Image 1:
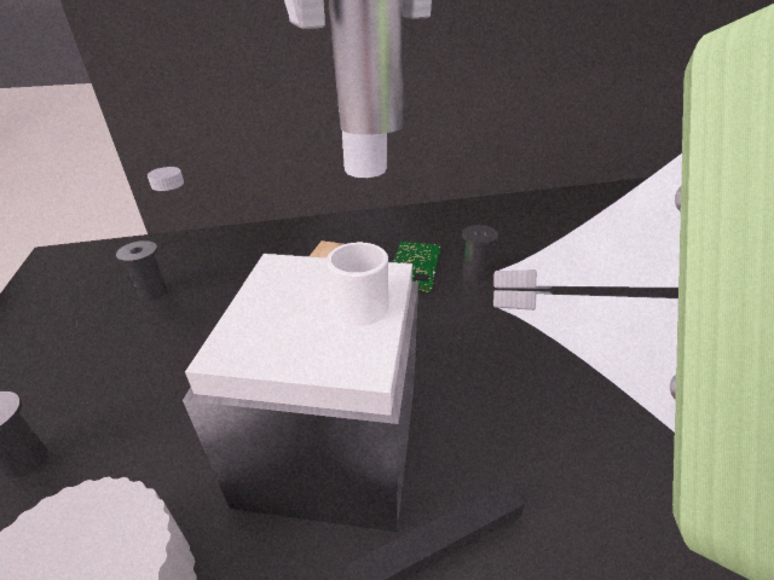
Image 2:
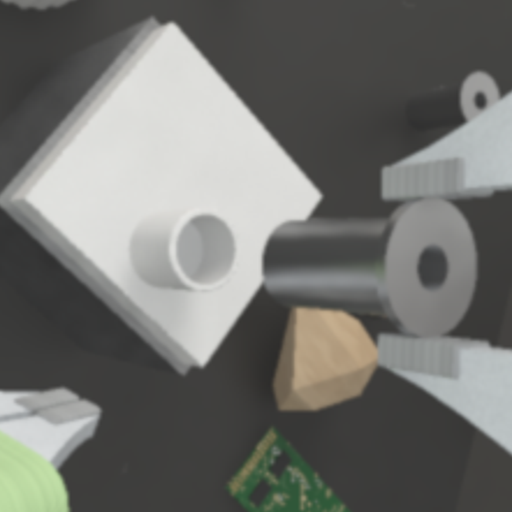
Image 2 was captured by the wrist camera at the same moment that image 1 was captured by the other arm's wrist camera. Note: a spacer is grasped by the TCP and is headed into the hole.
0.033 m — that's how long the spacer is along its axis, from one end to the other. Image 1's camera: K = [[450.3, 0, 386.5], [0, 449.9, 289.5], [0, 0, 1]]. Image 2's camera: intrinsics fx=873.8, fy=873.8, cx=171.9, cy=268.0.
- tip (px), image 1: (373,126)
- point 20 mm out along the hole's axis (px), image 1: (354,201)
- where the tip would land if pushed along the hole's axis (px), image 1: (376,266)
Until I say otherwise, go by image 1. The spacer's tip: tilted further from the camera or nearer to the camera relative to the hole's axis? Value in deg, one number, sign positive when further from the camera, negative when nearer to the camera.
-4
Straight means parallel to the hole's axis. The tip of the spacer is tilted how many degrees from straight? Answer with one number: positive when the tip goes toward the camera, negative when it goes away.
+4°
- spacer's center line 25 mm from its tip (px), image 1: (366,14)
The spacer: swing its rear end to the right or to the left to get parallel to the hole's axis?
right
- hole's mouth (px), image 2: (206,249)
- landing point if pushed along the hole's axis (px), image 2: (178,260)
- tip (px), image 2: (294,263)
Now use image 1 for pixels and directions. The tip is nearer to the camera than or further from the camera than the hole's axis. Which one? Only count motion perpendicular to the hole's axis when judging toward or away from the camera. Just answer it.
nearer
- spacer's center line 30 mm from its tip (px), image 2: (418,267)
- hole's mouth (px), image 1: (357,257)
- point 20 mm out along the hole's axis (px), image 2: (254,249)
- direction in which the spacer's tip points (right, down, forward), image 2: [-0.57, -0.03, 0.82]
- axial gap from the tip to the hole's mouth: 43.9 mm
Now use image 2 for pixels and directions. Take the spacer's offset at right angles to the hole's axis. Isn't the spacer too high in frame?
No
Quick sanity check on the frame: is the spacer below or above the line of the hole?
Below
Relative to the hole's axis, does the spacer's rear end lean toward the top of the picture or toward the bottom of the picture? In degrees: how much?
0 degrees
